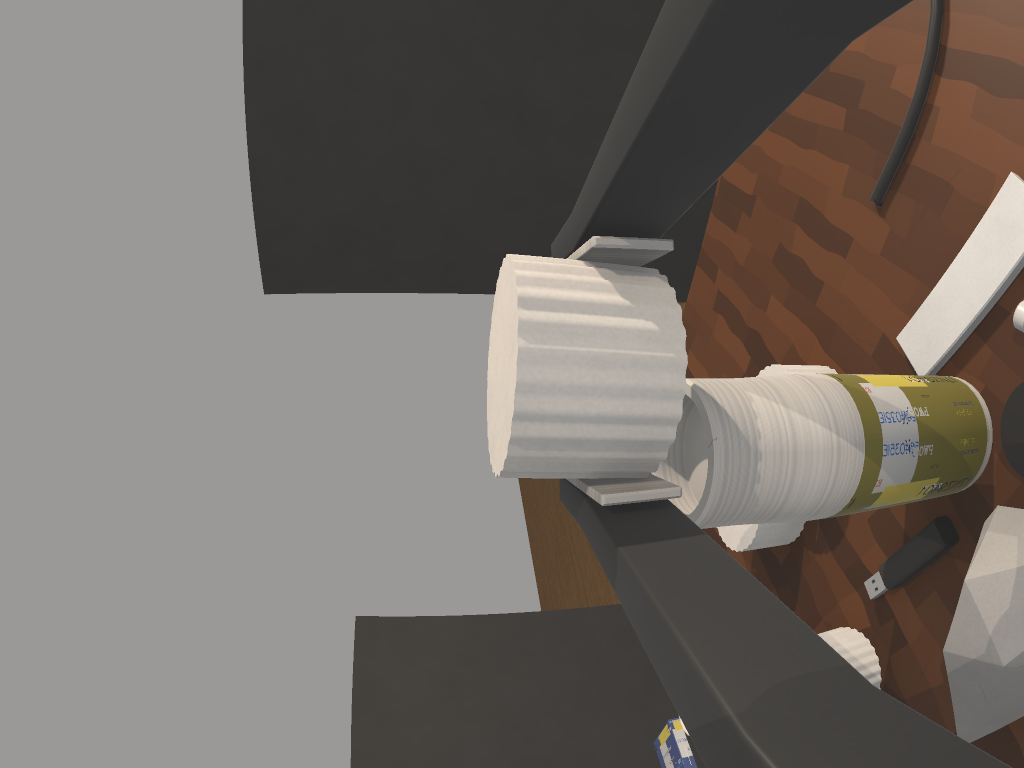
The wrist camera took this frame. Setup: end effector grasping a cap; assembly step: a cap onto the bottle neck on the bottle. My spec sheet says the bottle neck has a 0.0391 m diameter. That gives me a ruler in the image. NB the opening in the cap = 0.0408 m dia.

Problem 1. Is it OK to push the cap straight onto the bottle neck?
Not yet. Tilt the cap's tail end 2.4° toward the bottom of the picture, pivoting on its leading end. Move the cap 19 mm toward the bottom of the picture and 20 mm further from the camera. Then slide it straight on.
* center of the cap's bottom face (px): x=639, y=373
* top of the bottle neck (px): x=678, y=454
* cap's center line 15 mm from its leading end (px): x=572, y=369
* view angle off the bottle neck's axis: 64.0°
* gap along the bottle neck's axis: 18 mm
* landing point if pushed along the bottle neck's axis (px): x=714, y=373
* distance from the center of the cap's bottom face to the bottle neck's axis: 27 mm
